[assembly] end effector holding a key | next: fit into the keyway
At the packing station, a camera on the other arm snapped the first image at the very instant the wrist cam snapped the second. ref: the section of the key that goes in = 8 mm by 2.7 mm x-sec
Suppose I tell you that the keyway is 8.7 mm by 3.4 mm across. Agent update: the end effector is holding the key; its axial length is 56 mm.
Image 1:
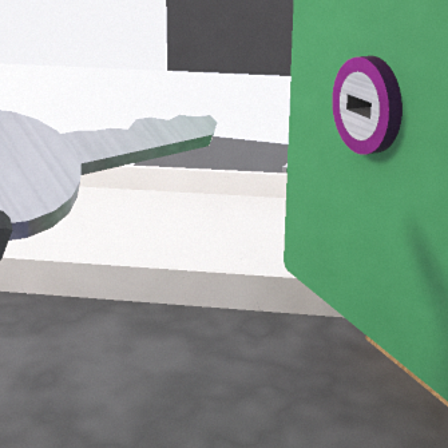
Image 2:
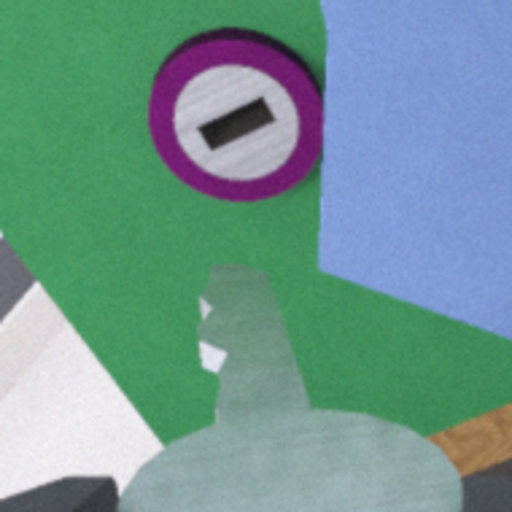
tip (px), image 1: [212, 124]
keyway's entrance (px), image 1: [358, 106]
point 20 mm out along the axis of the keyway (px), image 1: [273, 116]
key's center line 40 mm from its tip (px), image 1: [9, 167]
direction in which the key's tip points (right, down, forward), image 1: [0.80, -0.22, 0.55]
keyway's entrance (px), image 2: [236, 123]
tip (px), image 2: [223, 276]
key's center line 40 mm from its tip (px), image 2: [287, 500]
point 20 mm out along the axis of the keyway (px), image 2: [226, 211]
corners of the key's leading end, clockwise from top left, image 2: [209, 265], [234, 262], [237, 287], [212, 290]
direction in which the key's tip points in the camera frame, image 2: [-0.25, -0.59, 0.77]
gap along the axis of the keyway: 33.4 mm
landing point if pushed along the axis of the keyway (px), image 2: [241, 121]
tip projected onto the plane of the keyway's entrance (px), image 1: [360, 107]
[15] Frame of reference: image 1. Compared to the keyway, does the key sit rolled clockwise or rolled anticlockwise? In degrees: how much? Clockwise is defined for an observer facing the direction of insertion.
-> clockwise, 25°
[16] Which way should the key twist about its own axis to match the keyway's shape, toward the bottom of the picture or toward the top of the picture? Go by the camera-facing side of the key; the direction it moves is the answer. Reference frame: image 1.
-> up
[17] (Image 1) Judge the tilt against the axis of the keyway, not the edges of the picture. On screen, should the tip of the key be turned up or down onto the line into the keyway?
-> down
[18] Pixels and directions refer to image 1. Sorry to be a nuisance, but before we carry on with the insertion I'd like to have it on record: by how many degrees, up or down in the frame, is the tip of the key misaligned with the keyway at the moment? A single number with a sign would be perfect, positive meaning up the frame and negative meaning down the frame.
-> +4°
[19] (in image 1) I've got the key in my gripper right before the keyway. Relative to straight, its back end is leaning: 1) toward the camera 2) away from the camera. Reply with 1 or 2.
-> 1
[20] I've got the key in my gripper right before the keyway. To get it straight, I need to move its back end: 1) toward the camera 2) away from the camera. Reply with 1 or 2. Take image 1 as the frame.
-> 2
